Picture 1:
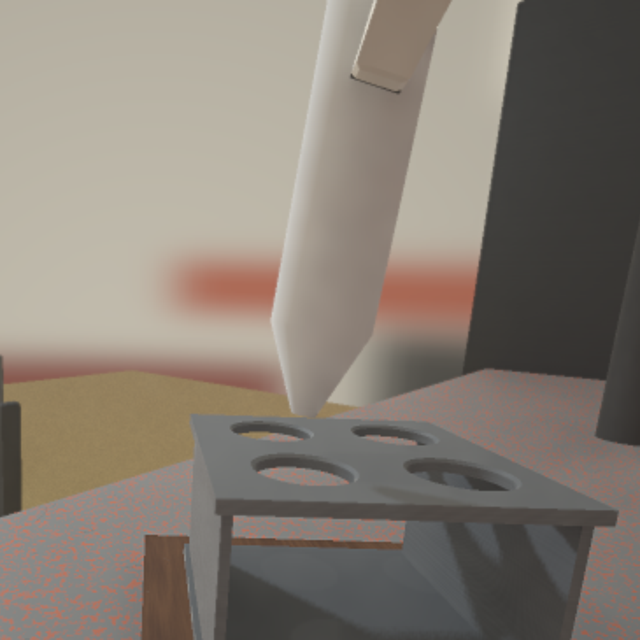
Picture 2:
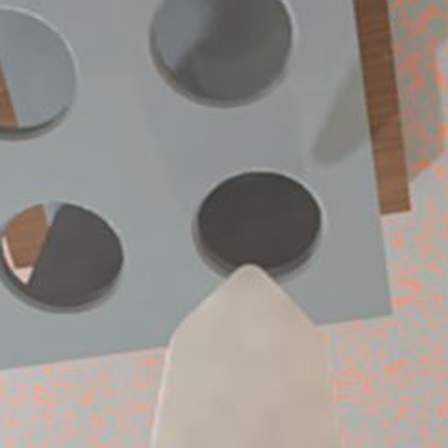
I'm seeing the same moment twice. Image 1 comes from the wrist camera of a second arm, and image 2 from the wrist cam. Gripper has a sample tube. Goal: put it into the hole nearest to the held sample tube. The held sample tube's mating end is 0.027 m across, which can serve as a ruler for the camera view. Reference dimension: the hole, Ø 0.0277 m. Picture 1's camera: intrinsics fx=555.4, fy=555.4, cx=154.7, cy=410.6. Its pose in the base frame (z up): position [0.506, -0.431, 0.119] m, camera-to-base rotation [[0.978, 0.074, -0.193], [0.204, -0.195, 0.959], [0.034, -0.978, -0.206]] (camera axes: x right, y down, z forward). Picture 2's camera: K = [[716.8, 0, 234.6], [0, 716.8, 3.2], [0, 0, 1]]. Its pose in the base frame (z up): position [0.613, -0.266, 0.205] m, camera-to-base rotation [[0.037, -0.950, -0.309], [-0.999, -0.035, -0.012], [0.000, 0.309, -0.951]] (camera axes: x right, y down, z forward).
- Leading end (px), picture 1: (303, 414)
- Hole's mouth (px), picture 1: (303, 468)
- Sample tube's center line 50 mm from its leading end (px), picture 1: (339, 230)
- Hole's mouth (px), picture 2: (259, 229)
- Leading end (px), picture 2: (249, 280)
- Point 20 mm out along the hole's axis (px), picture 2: (263, 293)
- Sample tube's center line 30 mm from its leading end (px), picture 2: (247, 393)
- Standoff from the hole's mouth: 15 mm
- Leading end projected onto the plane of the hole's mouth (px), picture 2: (248, 233)
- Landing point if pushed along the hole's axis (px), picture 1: (298, 465)
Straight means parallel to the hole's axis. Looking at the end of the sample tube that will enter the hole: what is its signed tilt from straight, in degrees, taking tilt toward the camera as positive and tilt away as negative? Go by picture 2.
-5.9°
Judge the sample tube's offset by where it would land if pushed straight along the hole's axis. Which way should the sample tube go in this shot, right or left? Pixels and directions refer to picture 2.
It should go right.
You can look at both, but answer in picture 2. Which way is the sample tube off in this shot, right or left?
It's off to the left.
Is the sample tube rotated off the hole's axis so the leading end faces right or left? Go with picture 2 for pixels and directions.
Right
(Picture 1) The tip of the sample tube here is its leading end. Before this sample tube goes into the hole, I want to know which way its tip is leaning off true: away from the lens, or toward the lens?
Toward the lens
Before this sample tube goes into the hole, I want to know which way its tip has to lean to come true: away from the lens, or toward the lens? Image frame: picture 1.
Away from the lens
